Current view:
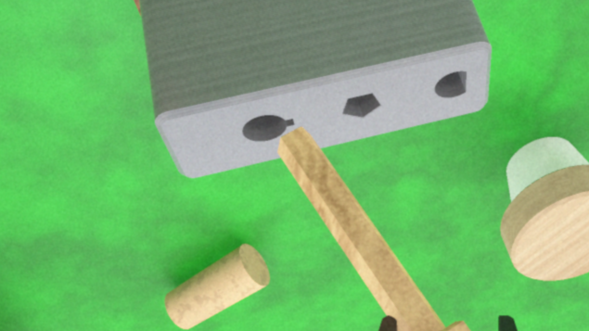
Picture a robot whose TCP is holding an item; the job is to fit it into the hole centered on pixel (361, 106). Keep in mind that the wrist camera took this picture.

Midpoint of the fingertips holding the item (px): [448, 323]

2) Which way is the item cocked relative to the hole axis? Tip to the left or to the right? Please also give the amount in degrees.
Left, 18.1°
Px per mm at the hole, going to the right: 4.3
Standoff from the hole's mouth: 10 mm

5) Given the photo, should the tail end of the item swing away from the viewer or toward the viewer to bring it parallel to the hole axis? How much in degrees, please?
Toward, 2.9°
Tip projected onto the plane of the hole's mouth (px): [284, 103]

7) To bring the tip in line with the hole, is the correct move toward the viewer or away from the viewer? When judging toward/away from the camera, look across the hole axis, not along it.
Away
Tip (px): [292, 139]
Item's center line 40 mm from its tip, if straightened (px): [331, 308]

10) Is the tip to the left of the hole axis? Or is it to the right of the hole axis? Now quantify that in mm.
Left, 16 mm

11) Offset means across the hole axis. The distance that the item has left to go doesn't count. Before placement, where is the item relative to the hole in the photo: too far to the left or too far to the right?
It's too far to the left.
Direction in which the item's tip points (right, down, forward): [-0.56, -0.72, 0.41]
